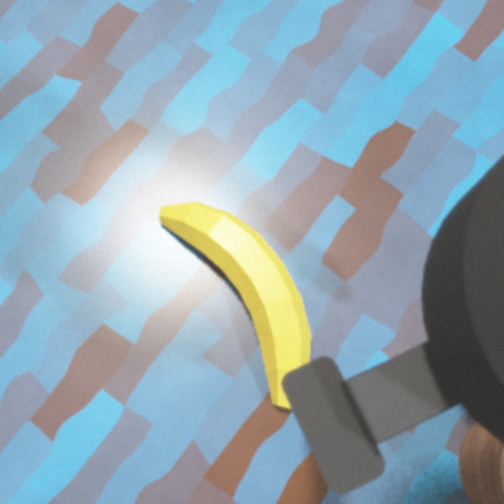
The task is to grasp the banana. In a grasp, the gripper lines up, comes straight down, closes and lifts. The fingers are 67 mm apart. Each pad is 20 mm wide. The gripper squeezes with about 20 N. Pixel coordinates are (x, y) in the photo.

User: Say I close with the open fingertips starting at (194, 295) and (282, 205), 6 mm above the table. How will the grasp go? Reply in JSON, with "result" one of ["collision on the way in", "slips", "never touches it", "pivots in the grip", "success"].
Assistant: {"result": "success"}
